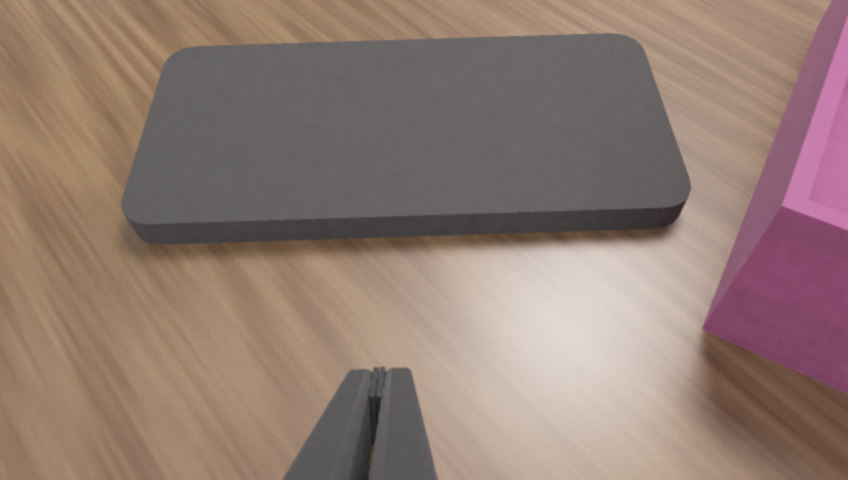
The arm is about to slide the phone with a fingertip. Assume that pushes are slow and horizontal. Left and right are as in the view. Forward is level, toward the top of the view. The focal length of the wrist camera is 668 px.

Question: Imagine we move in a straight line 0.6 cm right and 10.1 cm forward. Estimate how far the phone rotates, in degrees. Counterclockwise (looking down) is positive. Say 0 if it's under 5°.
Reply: 0

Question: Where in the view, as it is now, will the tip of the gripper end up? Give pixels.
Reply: (411, 95)

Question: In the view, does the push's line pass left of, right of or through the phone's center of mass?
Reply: Through it
